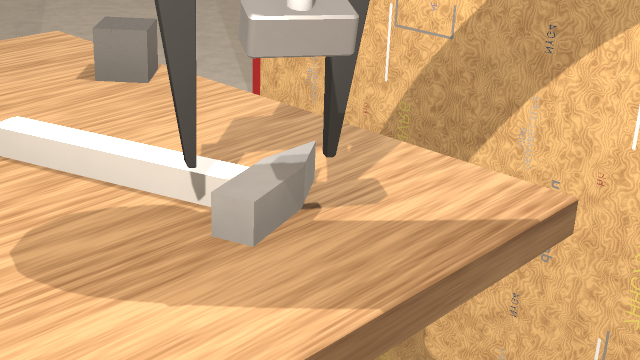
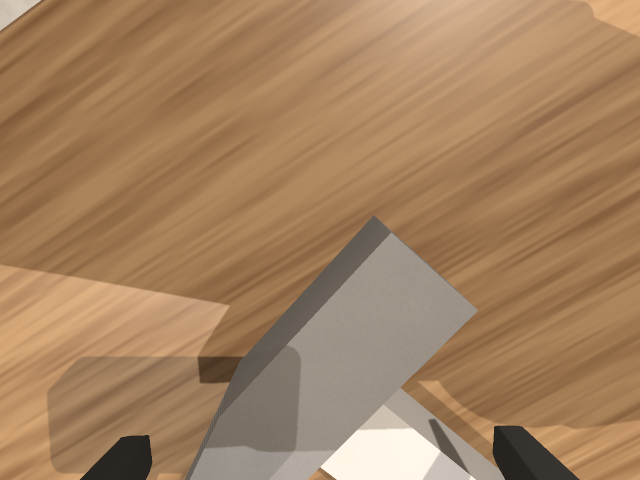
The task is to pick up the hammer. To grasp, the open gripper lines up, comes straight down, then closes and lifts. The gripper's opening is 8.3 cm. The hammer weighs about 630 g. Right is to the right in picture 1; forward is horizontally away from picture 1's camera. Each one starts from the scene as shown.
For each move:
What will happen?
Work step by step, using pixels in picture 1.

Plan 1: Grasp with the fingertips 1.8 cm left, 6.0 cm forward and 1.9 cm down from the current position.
Open fingertips: (179, 157) and (296, 148)
Their height above the table: 1.5 cm
Way in: a finger hits the hammer at (172, 150).
Answer: A finger hits the hammer on the way in.

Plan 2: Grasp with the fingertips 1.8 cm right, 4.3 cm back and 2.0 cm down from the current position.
Open fingertips: (218, 226) and (354, 213)
Their height above the table: 1.3 cm
Way in: clear.
The fingers overlap it by 1.6 cm from their tips.
They meet a corner or a slope.
That's too steep for friction to hold.
Answer: It slips out as the fingers close.

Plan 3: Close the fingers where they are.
Open fingertips: (195, 165) and (324, 155)
Their height above the table: 3.3 cm
Way in: clear.
Between the pads: nothing. They close 0.5 cm short of it.
Answer: The fingers miss it, and close on air.

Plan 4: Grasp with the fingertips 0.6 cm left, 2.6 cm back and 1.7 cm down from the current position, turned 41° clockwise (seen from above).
Open fingertips: (188, 188) and (311, 214)
Their height above the table: 1.7 cm
Way in: clear.
The fingers overlap it by 1.2 cm from their tips.
Width at the pads: 2.8 cm
Once gripped, the pads press on it head-on.
Weight: about 630 g
Center of mass: (251, 189), 2.5 cm horizontally from the middle of where it's gripped
The pads can hold that.
Answer: It's held firmly, and lifts cleanly.
